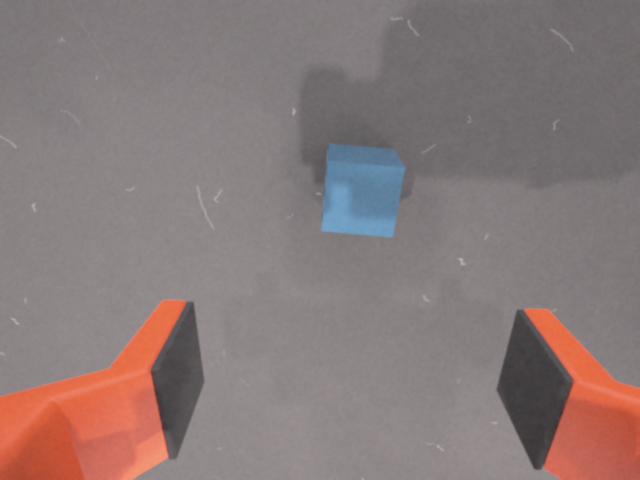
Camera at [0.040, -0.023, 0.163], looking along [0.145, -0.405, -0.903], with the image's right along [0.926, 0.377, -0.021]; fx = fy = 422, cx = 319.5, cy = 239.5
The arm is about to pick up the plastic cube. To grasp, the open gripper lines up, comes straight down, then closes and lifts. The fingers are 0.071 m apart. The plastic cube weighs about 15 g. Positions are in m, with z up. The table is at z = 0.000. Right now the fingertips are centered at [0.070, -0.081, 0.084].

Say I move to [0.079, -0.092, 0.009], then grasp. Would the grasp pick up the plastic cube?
No.
